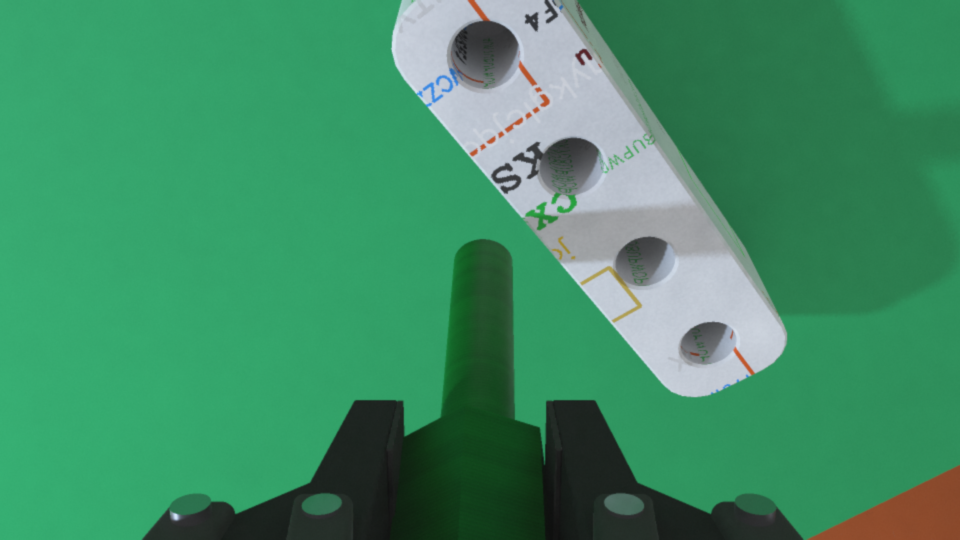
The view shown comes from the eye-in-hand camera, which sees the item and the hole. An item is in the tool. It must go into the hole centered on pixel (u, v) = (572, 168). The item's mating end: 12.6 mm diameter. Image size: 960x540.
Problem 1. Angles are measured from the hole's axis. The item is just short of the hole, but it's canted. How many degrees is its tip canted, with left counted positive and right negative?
-1.6°

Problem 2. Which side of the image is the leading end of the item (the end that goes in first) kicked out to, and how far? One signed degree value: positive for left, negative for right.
-1.6°

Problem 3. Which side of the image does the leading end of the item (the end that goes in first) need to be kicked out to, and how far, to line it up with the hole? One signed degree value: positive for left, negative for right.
1.6°

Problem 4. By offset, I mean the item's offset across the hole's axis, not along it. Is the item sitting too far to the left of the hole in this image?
Yes

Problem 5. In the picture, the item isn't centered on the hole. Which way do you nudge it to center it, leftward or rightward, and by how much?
Rightward, 20.4 mm

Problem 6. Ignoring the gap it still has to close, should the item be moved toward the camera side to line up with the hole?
Yes

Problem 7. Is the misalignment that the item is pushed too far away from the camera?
Yes

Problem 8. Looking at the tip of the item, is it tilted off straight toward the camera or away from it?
Toward

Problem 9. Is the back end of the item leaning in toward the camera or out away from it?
away

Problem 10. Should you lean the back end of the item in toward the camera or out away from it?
toward
